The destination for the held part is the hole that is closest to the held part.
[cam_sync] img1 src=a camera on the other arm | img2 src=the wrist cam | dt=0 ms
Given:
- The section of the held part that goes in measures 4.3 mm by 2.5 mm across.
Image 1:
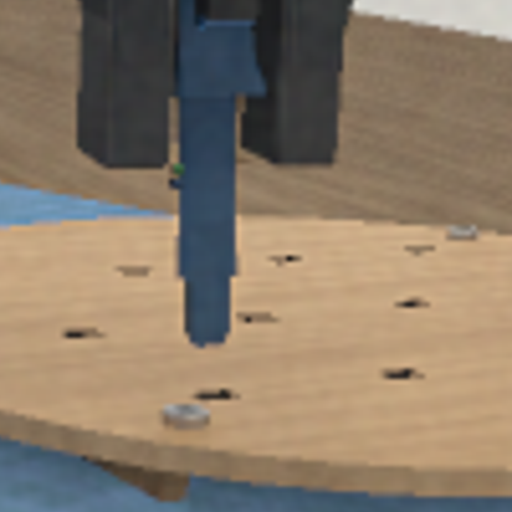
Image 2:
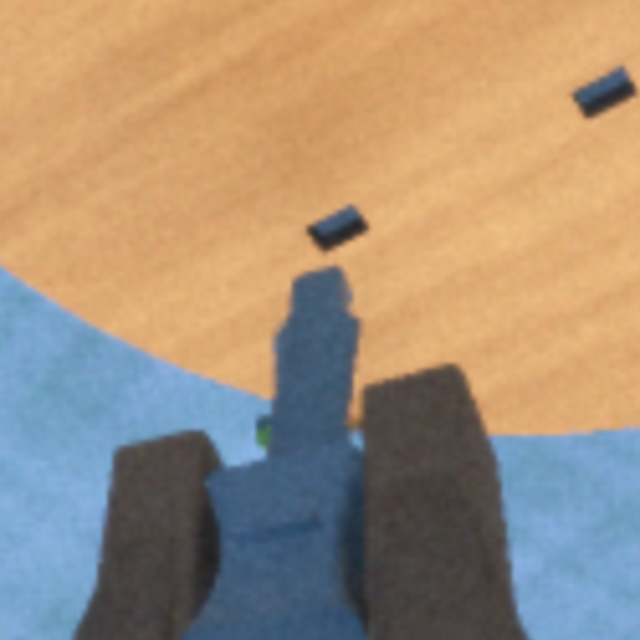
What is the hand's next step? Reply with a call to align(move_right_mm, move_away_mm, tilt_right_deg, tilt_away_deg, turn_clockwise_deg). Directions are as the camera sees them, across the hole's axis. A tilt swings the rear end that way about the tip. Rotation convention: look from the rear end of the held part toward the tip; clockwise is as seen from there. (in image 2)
align(1.2, -0.8, 3, 1, -13)
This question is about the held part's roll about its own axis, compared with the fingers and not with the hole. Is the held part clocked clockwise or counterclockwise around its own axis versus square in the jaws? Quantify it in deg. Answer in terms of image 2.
Hard to tell from this view: somewhere between 10° clockwise and 19° counterclockwise. I'd look again from closer, or from another side.
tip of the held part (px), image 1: (207, 344)
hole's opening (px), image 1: (215, 395)
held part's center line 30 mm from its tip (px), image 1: (206, 64)
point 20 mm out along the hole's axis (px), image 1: (225, 212)
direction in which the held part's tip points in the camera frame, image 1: [0.00, 0.99, 0.13]
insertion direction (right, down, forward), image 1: [-0.05, 0.99, 0.14]
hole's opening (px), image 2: (337, 229)
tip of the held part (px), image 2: (323, 276)
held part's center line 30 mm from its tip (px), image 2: (299, 538)
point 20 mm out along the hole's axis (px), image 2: (339, 382)
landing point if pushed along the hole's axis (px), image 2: (323, 236)
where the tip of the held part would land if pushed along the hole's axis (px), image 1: (204, 396)
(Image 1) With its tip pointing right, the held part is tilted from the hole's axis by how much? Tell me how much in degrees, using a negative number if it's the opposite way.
+3
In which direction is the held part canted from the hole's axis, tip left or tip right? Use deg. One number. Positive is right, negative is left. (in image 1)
+3
